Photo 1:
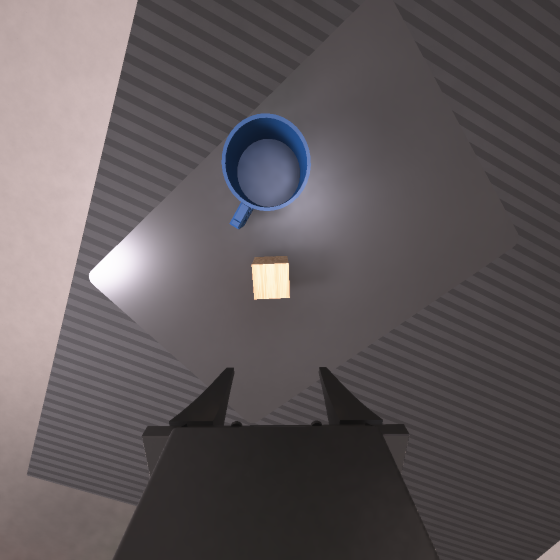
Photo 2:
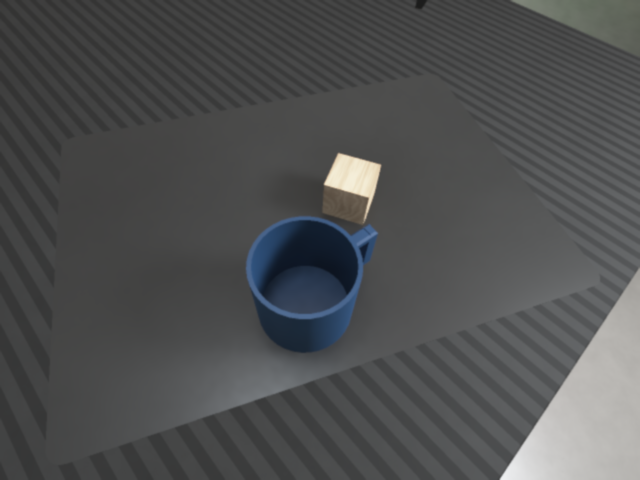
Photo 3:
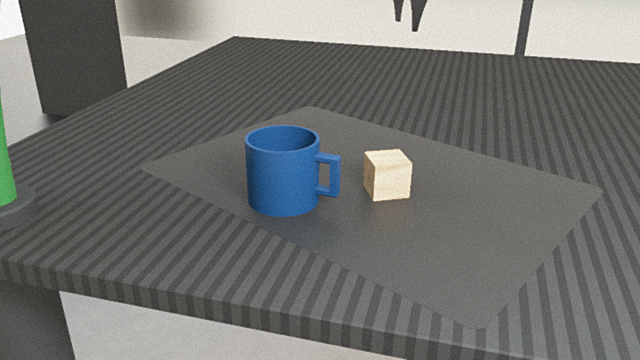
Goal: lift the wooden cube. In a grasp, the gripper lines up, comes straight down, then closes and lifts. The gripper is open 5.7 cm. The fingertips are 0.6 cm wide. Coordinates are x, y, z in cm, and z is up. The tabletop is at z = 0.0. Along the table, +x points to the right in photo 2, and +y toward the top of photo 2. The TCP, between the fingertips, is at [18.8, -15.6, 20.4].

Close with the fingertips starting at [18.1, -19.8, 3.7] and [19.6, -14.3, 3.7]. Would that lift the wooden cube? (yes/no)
yes
